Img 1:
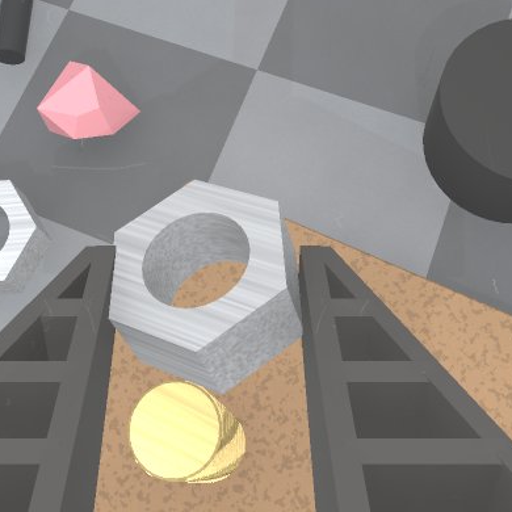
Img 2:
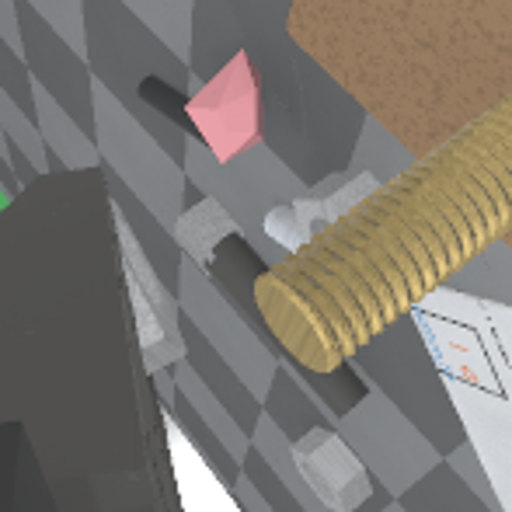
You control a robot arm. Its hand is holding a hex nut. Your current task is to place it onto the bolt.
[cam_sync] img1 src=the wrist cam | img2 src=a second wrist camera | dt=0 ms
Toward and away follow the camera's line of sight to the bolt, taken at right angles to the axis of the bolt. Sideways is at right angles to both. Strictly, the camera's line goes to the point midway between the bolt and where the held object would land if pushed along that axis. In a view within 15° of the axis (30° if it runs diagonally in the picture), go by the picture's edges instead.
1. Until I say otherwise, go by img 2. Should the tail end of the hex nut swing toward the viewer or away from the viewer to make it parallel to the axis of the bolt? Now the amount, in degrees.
Toward, 19.7 deg

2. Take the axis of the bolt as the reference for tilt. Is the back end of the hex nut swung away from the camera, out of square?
Yes

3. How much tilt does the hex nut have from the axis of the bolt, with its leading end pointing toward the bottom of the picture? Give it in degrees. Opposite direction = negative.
8.1

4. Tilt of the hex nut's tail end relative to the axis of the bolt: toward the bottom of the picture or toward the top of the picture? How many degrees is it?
Up, 8.1 deg

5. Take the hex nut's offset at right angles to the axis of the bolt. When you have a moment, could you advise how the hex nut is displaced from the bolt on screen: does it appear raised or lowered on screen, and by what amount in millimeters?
Raised, 18.9 mm

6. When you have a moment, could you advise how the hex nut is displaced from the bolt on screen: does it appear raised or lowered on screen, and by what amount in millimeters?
Raised, 18.9 mm

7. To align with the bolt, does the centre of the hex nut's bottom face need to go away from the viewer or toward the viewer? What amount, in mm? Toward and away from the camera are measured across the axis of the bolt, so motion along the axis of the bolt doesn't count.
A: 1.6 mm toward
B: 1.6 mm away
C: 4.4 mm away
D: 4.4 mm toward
D

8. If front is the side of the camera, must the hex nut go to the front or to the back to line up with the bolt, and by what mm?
To the front, 4.4 mm.
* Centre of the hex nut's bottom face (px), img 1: (219, 305)
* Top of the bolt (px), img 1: (174, 429)
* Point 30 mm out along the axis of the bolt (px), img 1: (138, 415)
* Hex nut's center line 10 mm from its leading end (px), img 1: (202, 271)
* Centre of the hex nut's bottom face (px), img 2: (139, 263)
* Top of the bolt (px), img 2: (289, 326)
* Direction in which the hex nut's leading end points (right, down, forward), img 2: [0.88, -0.47, -0.07]
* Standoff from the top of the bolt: 11.1 mm
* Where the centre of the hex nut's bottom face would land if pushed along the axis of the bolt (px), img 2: (200, 221)
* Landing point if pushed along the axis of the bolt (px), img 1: (226, 318)

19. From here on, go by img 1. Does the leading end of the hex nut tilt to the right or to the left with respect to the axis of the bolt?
Right
